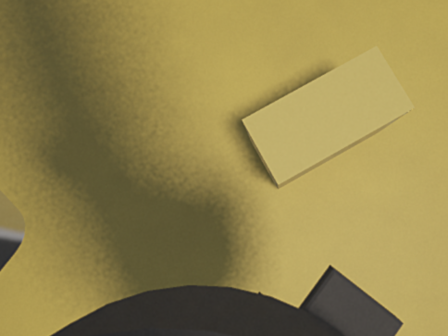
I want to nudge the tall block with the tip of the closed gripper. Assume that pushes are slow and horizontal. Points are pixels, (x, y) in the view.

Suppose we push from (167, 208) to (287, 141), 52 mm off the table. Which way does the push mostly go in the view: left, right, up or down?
right

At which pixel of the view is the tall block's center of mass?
(320, 127)

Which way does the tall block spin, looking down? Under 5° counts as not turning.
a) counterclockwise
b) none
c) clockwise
b
